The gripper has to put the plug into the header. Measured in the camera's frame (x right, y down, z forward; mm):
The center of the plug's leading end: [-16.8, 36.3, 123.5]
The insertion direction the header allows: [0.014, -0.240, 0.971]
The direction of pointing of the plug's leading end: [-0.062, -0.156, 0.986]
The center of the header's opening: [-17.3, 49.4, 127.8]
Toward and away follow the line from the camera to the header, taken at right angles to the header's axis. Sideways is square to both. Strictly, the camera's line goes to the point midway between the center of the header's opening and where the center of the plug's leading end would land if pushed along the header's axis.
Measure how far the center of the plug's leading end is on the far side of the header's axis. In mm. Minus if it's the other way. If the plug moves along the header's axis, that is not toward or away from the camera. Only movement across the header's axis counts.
-13.4

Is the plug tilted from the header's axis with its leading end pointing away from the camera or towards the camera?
away

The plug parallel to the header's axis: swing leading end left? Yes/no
no
